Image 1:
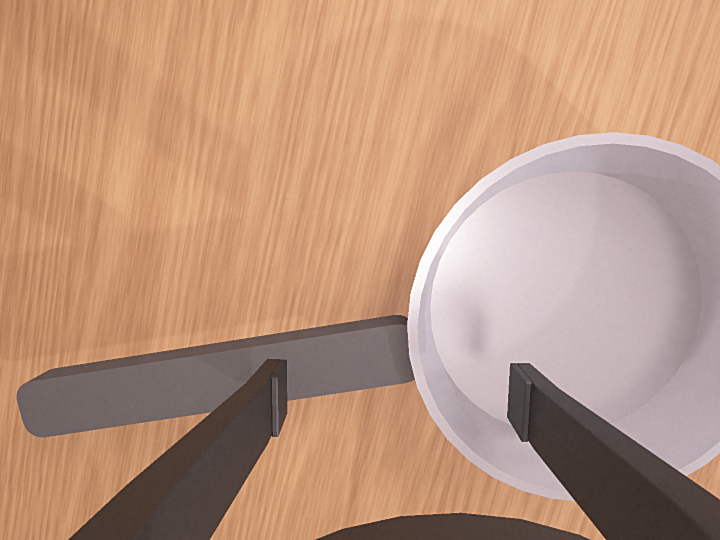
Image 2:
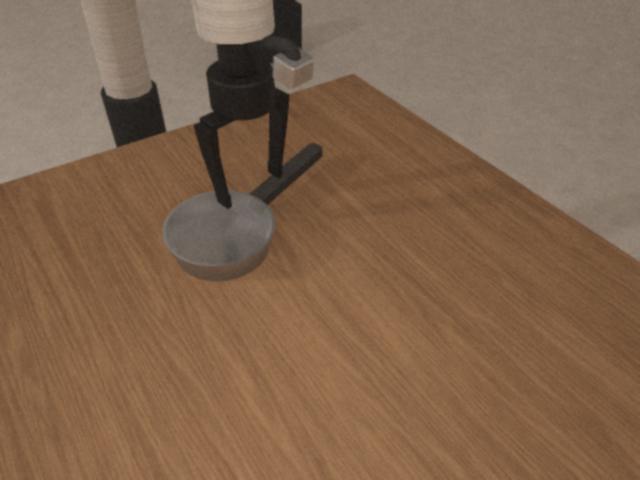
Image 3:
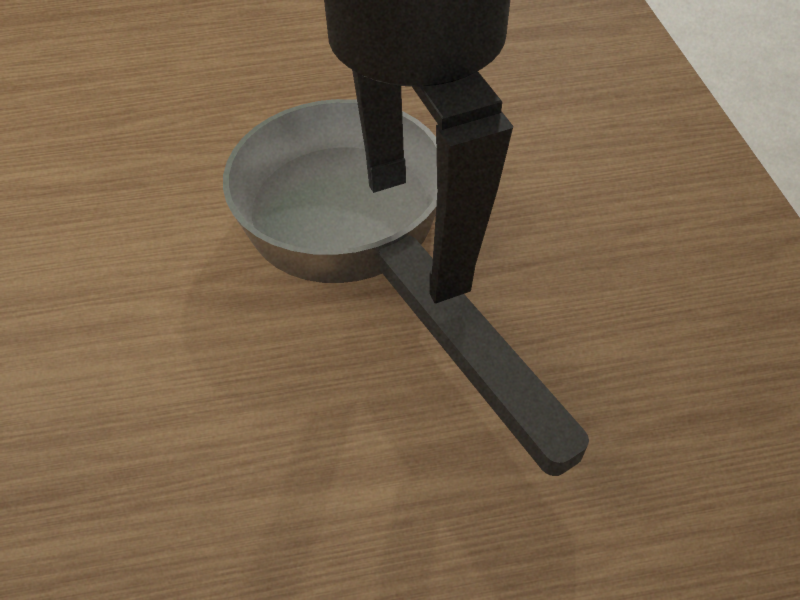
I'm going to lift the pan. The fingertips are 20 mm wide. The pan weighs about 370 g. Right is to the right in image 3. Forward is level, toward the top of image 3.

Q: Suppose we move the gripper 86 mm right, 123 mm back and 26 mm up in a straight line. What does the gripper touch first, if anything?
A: Nothing
